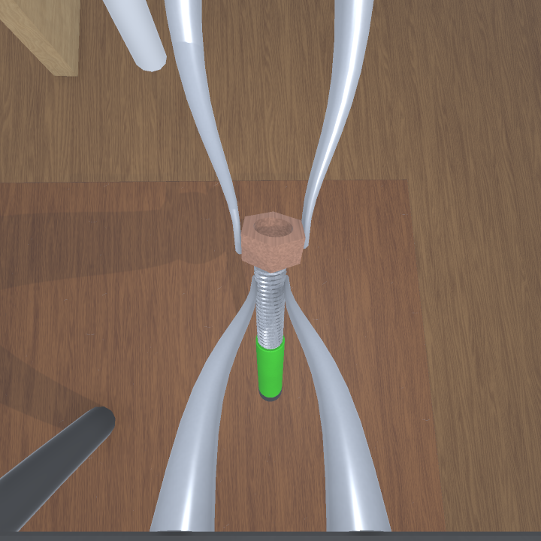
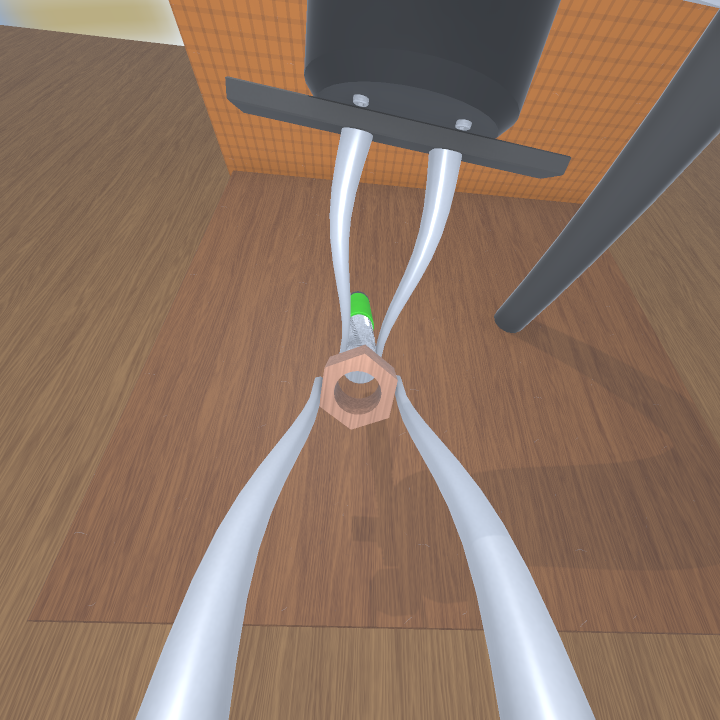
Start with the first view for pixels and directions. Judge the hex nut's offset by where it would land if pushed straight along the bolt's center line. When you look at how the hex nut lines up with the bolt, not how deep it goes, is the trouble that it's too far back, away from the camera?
Yes
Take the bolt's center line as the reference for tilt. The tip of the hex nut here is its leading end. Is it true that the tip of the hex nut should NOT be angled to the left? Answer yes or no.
yes
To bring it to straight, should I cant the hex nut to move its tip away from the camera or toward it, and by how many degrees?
Tip toward the camera, 8°
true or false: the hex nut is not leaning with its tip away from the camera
false
